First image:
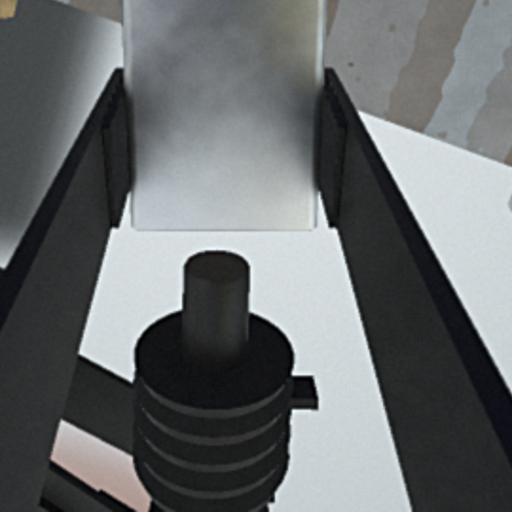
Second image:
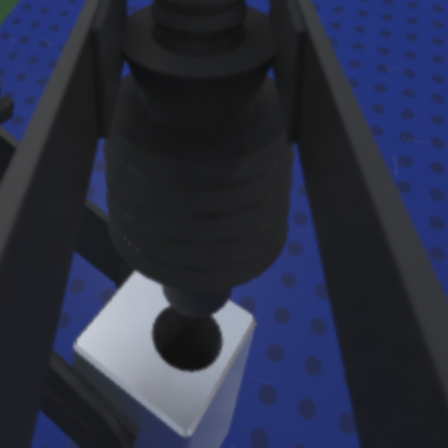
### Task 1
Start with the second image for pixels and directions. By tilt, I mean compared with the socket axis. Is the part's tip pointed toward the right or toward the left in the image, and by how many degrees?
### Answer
Toward the right, 7°
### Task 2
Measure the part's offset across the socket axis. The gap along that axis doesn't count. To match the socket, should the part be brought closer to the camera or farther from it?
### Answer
Farther
